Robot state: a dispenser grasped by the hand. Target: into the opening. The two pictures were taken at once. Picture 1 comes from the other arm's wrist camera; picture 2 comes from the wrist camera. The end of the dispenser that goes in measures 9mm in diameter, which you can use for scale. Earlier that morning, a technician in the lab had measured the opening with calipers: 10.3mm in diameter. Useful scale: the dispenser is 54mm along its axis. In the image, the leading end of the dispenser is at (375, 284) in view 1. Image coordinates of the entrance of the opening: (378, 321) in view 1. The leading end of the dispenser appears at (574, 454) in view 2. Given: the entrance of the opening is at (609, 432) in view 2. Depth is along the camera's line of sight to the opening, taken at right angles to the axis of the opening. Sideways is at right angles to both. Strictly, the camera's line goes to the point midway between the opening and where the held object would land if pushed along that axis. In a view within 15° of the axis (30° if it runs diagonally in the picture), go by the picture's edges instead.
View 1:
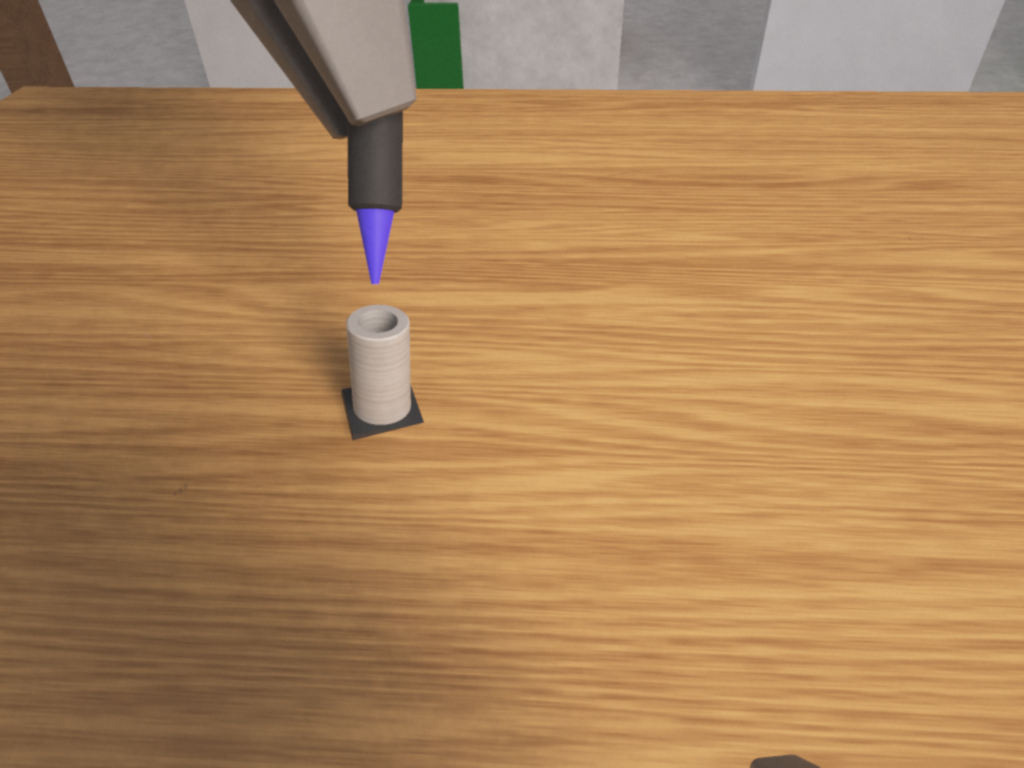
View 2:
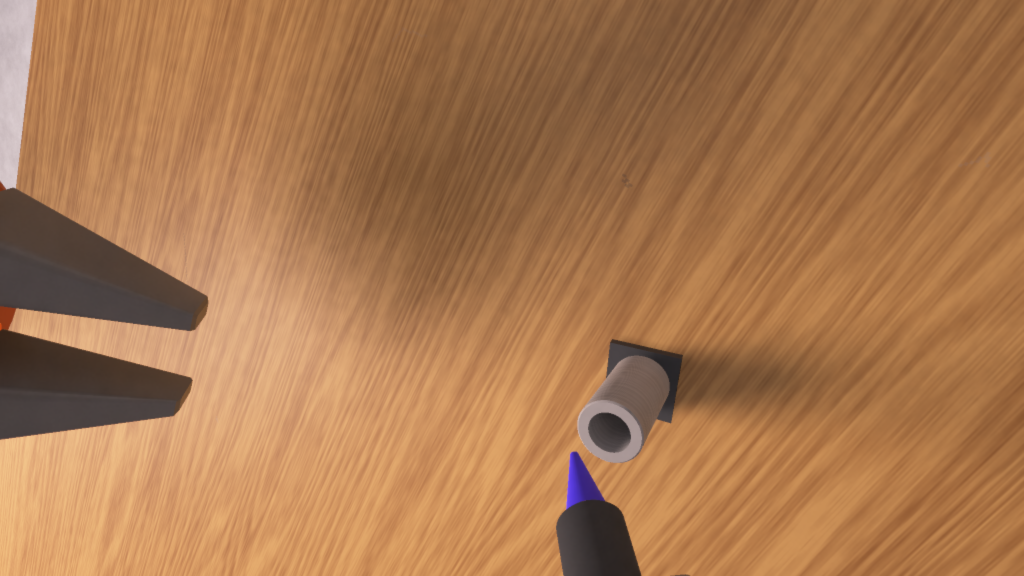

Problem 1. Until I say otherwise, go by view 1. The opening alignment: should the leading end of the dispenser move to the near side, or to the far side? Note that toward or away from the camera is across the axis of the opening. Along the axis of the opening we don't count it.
Far side

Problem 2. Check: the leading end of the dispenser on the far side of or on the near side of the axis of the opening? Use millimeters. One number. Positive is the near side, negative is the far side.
4

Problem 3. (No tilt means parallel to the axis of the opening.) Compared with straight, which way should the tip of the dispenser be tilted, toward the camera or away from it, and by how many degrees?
Away from the camera, 32°
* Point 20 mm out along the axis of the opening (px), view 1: (374, 252)
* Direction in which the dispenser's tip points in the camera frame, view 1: [-0.03, 0.99, 0.14]
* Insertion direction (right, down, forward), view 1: [-0.08, 0.77, 0.64]
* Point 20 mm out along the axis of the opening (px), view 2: (579, 480)
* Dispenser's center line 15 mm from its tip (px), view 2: (587, 510)
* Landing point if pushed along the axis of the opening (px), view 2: (594, 425)
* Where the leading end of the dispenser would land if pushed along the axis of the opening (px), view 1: (377, 329)

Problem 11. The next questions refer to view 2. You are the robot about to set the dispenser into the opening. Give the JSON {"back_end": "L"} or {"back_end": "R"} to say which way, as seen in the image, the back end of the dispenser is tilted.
{"back_end": "R"}
